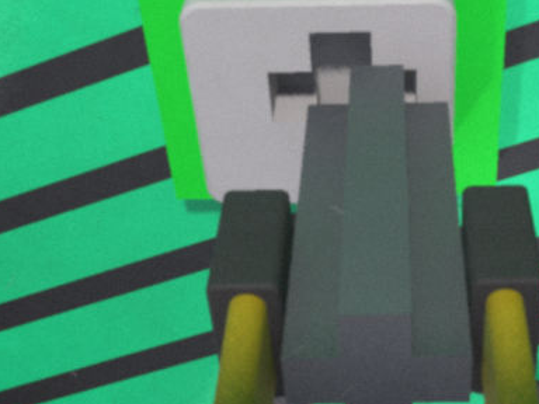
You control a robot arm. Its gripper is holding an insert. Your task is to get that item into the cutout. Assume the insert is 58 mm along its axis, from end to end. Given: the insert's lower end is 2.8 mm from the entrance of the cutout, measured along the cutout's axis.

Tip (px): x=378, y=124
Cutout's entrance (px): x=343, y=96
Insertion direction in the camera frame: [-0.01, -0.62, 0.79]
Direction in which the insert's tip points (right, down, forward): [-0.01, -0.61, 0.79]
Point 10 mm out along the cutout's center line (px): x=341, y=129
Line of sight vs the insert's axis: 35°
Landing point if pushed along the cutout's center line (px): x=378, y=115
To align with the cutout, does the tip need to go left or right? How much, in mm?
Left, 6.3 mm
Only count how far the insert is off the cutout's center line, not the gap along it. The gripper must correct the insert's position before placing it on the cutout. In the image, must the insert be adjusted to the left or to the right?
To the left
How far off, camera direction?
3.8 mm too far from the camera.
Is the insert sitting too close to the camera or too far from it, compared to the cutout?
Too far
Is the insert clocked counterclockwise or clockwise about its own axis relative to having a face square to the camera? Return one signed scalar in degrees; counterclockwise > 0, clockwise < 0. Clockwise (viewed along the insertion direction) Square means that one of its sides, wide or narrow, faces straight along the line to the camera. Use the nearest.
2
